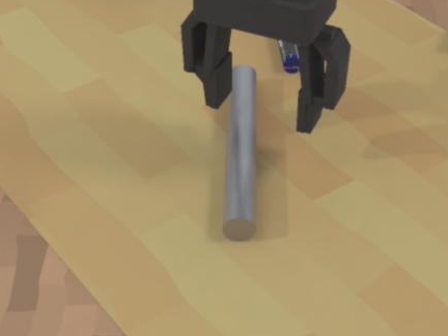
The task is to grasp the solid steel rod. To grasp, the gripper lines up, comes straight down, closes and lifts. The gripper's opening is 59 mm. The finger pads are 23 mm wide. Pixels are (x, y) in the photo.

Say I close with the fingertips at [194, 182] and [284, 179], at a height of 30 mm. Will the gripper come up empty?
Yes.
